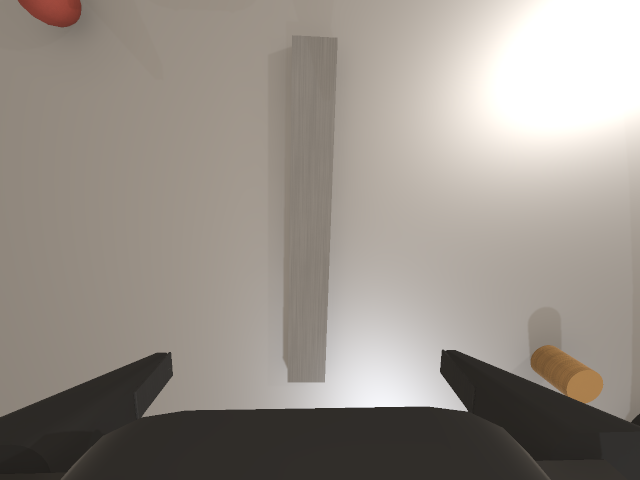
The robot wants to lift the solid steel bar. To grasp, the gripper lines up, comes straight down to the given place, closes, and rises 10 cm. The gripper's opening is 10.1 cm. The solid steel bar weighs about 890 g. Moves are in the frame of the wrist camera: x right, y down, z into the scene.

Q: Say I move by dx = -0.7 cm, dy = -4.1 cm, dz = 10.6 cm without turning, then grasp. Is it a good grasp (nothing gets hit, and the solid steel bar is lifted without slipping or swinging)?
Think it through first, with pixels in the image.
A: Open fingertips: (238, 246) and (371, 247)
Their height above the table: 1.8 cm
Way in: clear.
Between the pads: nothing. They close 0.4 cm short of it.
Answer: No.

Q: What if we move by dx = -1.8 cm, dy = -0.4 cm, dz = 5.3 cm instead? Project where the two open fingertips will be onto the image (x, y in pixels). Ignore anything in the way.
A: (191, 314) and (369, 313)
